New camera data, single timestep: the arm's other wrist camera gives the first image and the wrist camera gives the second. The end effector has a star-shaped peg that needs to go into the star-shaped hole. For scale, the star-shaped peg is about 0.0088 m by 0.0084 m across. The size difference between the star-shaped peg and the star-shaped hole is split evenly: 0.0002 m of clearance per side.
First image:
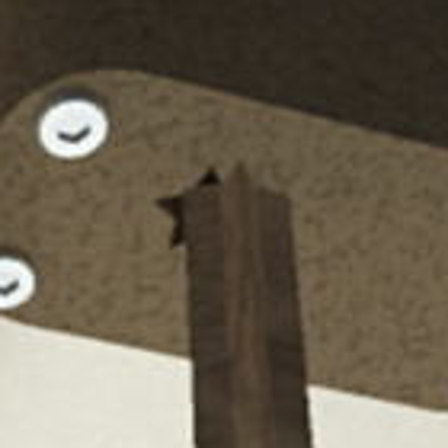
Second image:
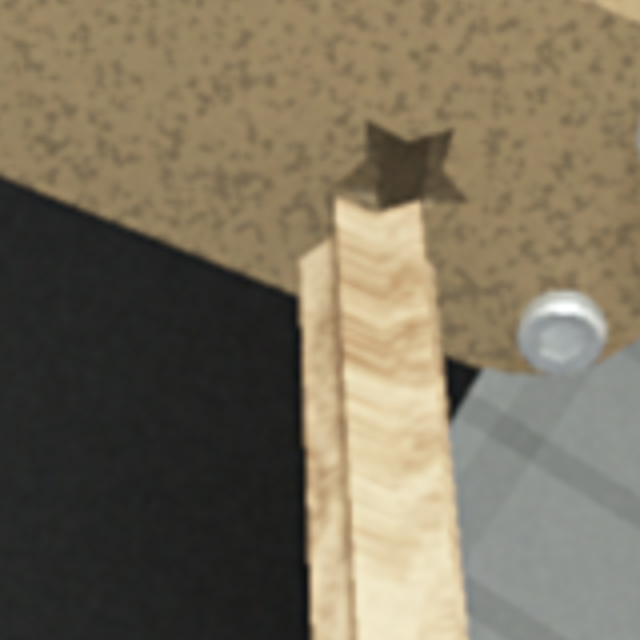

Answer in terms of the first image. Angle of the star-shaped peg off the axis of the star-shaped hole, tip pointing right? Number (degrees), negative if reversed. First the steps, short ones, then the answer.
Tip at x=234, y=205
20 mm back along its center line: x=244, y=361
If it were straight, that would be at x=275, y=370
The difference has a component of 28.5 px left
At about 13.22 px/mm, that's 28.5 / 13.22 = 2.2 mm
Its rear end leans asin(2.2 / 20) = 6° that way, so its tip points right
Answer: 6
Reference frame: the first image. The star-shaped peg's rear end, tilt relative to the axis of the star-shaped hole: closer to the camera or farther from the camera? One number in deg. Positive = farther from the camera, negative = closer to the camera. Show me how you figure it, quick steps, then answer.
If it were straight, the star-shaped peg would be seen about 40° from end-on
It's seen about 36° from end-on
Its rear end leans 40 - 36 = 4° closer to the camera, so its tip points farther from the camera
Answer: -4
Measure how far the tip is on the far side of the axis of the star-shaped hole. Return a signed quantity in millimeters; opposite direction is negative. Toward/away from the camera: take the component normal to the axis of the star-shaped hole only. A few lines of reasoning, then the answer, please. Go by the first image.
The first image: tip at x=234, y=205, star-shaped hole at x=205, y=212
The second image: tip at x=369, y=246, star-shaped hole at x=402, y=176
Let g be the gap along the axis, d the offset away from the first image's camera, and s the offset to the right in the first image
s ≈ 2.4 mm
In the first image it looks 0.1 mm out along the axis: 0.64 g + 0.77 d - 0.01 s = 0.1
In the second image it looks 4.8 mm out along the axis: 0.52 g - 0.82 d + 0.25 s = 4.8
Solving: g = 3.6 mm, d = -2.8 mm
Answer: -2.8
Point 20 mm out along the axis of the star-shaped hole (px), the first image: x=243, y=372
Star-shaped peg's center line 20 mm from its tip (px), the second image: x=382, y=441
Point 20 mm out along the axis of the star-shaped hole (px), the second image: x=378, y=350
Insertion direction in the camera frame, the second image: [0.17, -0.68, 0.71]
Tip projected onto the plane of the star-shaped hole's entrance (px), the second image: x=374, y=217
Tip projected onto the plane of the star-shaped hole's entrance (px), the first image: x=227, y=179
